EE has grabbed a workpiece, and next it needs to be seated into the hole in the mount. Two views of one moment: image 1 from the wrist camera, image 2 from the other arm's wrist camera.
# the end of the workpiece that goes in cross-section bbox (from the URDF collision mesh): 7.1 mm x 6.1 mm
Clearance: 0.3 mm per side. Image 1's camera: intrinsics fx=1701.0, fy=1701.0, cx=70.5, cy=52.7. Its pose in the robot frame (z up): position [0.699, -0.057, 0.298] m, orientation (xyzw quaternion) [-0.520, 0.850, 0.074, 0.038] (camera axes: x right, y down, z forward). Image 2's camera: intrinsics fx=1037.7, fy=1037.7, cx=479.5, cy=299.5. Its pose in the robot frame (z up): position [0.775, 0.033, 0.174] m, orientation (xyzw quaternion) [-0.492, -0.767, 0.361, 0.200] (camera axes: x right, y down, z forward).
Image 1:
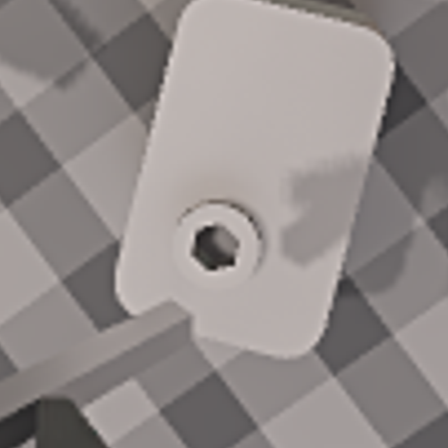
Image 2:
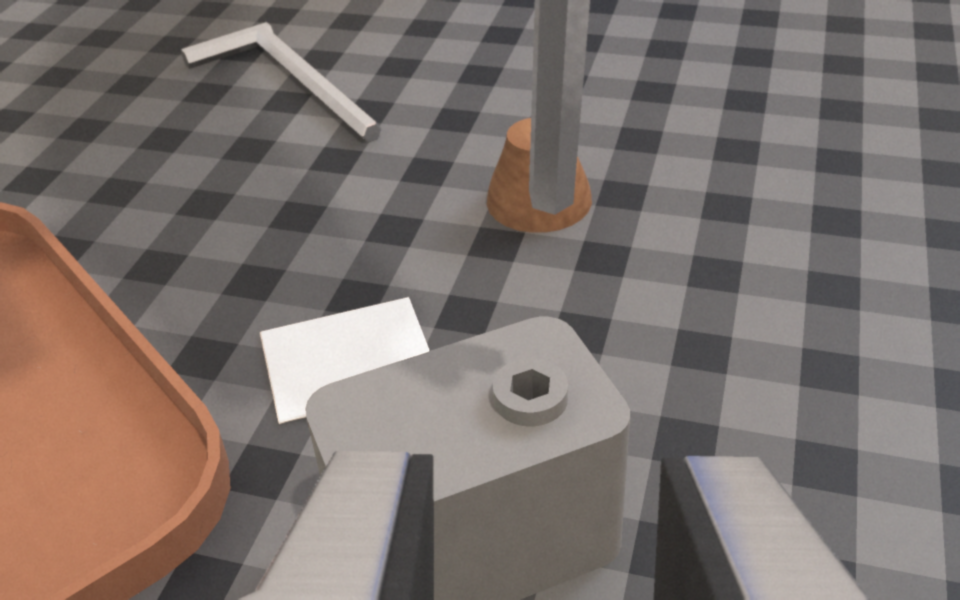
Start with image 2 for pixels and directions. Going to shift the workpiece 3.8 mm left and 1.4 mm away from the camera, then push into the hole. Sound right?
No. Tilt the workpiece's tail end 2.2° left and 11.5° away from the camera, pivoting on its tip. Turn it 13.6° clockwise, as seen from its tail end. Then make that move, and guide it straight in.
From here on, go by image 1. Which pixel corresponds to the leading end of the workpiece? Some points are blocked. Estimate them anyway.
(170, 325)
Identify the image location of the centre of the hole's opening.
(215, 247)
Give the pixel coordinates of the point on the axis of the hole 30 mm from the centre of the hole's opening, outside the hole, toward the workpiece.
(202, 291)
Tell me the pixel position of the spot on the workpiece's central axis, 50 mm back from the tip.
(42, 395)
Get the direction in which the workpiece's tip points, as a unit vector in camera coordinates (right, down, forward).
[0.32, 0.01, 0.95]
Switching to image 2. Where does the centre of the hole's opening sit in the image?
(530, 384)
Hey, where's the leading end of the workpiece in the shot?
(550, 199)
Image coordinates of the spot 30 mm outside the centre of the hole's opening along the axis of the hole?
(527, 251)
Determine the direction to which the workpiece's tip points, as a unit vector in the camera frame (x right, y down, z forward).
[0.02, 0.60, 0.80]
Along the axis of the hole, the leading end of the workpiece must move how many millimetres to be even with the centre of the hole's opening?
41.1 mm
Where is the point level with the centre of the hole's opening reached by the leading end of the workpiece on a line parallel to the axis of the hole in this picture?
(551, 390)
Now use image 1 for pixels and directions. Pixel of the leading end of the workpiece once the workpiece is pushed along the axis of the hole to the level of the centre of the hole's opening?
(193, 259)
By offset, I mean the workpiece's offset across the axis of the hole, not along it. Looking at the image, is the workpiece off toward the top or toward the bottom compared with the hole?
It's off toward the bottom of the image.
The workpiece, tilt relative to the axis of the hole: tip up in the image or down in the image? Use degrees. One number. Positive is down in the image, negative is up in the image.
+5.4
